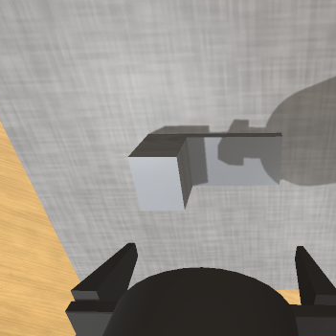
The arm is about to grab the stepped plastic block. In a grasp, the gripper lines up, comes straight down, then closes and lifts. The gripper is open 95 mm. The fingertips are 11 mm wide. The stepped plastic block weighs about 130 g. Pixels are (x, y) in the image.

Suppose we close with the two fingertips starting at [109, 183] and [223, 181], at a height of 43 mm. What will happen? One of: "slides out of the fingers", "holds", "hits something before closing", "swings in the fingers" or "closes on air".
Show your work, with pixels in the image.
Way in: clear.
The fingers overlap it by 9 mm from their tips.
Width at the pads: 37 mm
Once gripped, the pads press on it head-on.
Weight: about 130 g
Center of mass: [188, 167], 19 mm horizontally from the middle of where it's gripped
The pads can hold that.
Answer: holds
